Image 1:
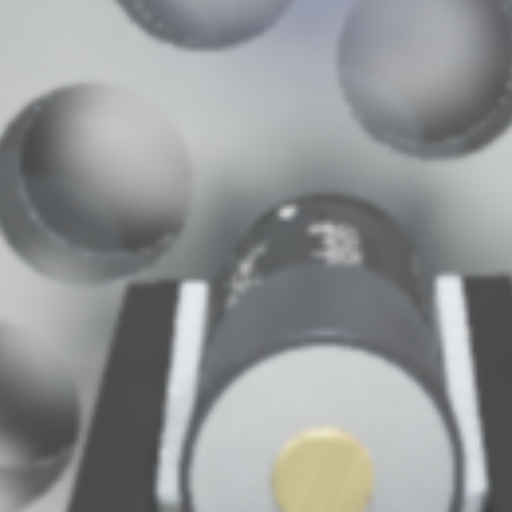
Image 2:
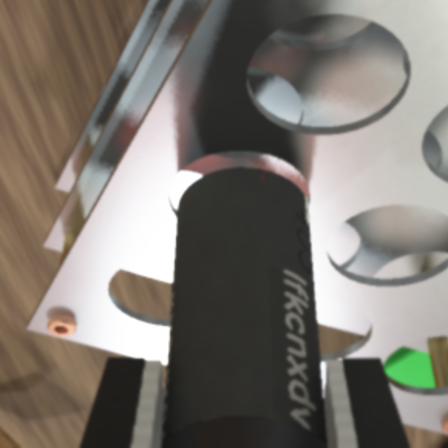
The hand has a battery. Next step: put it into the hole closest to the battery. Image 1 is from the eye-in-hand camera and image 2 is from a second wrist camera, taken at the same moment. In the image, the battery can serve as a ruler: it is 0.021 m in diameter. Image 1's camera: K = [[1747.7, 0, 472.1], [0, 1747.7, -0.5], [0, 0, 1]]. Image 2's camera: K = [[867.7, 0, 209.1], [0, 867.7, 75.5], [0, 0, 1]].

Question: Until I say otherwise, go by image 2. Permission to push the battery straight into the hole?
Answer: Yes. It's lined up and straight, so slide it straight in.
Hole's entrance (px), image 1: (326, 293)
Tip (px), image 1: (321, 294)
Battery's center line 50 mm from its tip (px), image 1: (322, 407)
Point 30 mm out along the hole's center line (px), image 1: (327, 351)
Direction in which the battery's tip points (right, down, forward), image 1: [-0.09, -0.02, 1.00]
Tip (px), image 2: (242, 209)
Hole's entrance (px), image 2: (239, 199)
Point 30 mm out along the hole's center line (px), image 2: (240, 371)
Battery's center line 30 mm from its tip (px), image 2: (243, 385)
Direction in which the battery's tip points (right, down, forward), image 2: [0.02, -0.67, 0.74]
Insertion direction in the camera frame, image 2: [0.02, -0.67, 0.74]
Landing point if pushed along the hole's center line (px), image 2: (242, 200)
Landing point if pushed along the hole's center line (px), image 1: (321, 291)
